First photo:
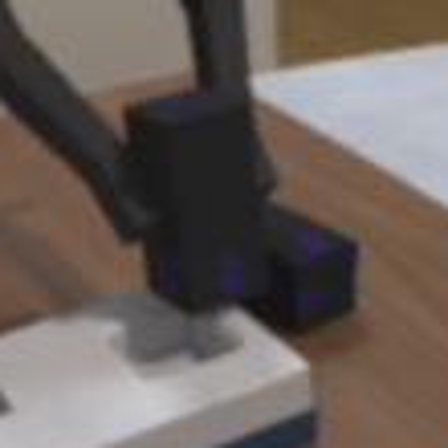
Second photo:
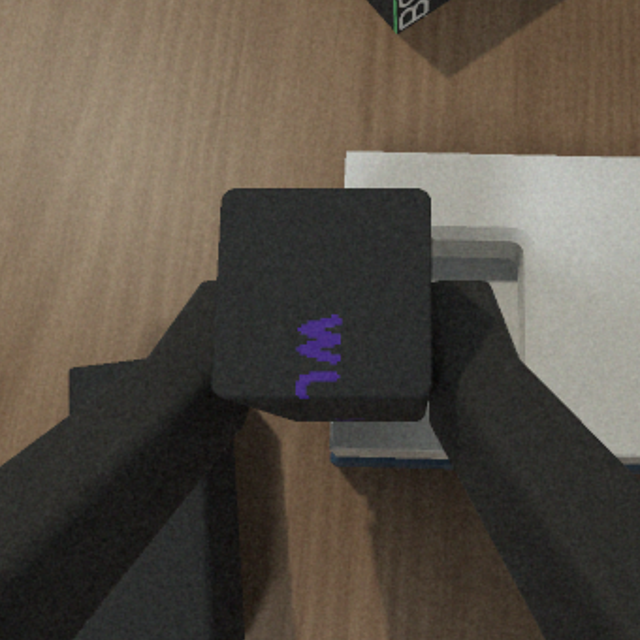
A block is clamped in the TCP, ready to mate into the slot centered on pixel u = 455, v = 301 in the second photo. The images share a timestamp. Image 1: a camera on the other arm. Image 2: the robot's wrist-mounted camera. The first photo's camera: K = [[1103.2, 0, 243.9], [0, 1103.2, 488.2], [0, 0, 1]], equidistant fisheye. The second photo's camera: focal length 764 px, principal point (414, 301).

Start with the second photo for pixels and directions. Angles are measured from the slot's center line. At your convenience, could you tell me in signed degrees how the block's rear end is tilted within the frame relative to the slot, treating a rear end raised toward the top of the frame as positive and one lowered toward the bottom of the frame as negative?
-5.1°

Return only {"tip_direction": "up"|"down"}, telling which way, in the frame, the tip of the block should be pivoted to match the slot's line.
{"tip_direction": "down"}

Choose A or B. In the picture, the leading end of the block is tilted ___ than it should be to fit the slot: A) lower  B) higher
B

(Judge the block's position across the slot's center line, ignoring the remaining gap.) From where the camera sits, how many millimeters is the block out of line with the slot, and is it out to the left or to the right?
17 mm, to the left

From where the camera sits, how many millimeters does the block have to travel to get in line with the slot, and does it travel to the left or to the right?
17 mm, to the right

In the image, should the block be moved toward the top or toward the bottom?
Top
